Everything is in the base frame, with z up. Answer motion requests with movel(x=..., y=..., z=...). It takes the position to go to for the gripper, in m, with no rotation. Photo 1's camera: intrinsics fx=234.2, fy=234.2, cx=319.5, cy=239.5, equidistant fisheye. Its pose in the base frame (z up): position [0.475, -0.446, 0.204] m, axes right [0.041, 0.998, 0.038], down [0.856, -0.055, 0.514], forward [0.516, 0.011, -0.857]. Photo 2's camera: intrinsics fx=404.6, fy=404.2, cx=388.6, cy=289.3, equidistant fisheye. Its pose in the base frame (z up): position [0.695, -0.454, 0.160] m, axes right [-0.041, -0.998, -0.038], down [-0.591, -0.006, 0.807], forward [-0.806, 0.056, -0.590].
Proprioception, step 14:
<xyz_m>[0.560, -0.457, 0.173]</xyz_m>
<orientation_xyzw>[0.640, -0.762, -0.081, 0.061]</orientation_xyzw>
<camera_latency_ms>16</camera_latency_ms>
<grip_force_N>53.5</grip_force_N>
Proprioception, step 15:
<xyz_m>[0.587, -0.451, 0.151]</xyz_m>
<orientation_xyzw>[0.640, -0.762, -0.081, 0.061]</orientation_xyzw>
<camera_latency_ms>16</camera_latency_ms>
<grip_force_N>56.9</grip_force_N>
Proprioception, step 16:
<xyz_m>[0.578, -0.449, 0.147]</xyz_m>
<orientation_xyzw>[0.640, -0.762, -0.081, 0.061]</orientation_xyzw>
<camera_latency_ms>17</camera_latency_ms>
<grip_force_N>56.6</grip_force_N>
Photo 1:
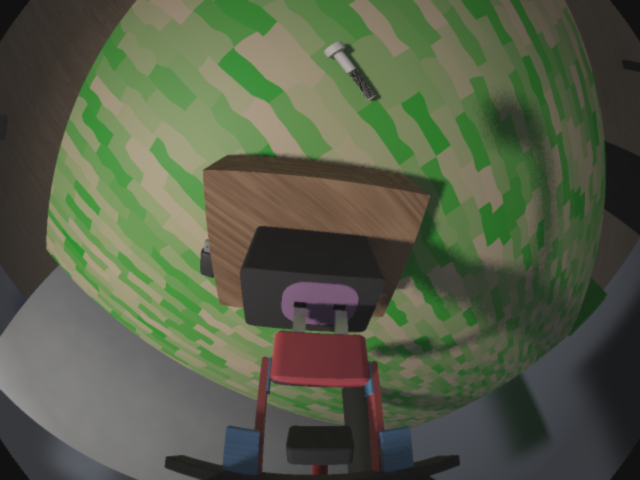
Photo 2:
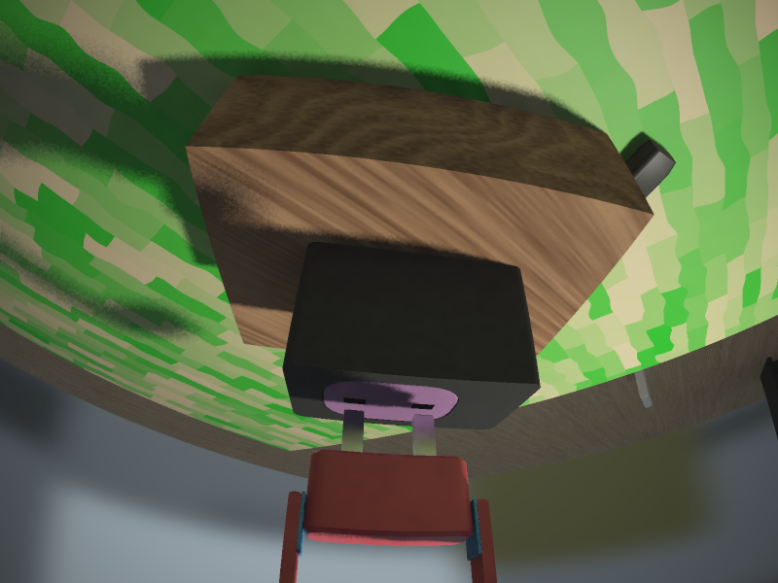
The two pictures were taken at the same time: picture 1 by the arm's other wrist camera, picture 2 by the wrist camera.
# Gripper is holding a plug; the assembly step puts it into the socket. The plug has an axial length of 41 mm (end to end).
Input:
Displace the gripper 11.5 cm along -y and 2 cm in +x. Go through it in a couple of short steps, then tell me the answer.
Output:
Now at [0.578, -0.449, 0.147]
Move by [0.020, -0.115, 0.000]
x: 0.578 + 0.020 = 0.598
y: -0.449 - 0.115 = -0.564
z: 0.147 + 0.000 = 0.147
Final answer: movel(x=0.598, y=-0.564, z=0.147)
